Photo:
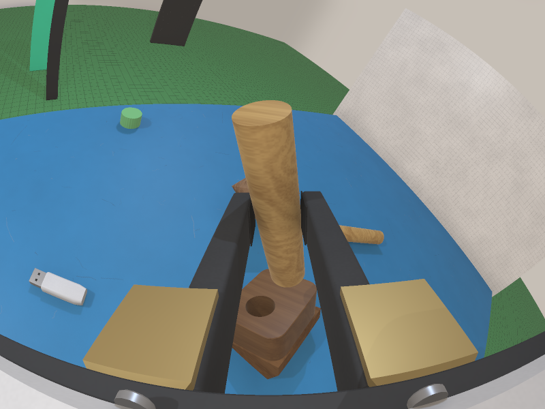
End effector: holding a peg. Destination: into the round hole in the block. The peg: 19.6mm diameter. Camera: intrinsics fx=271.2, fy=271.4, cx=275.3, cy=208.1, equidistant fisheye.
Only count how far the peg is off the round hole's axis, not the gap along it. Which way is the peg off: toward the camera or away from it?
Toward the camera, 17.5 mm.
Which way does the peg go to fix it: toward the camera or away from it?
Away from the camera, 17.5 mm.
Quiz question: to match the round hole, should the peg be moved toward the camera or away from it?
Away from it
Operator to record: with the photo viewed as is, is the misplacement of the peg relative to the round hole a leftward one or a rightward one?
Rightward
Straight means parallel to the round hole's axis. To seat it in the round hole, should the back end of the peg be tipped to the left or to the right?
right
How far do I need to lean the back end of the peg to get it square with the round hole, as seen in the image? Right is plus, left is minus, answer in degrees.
6.5°
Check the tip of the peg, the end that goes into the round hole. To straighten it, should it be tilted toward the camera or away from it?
Toward the camera
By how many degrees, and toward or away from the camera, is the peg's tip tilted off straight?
19.3 degrees, away from the camera.
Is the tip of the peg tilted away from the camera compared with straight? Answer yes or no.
yes
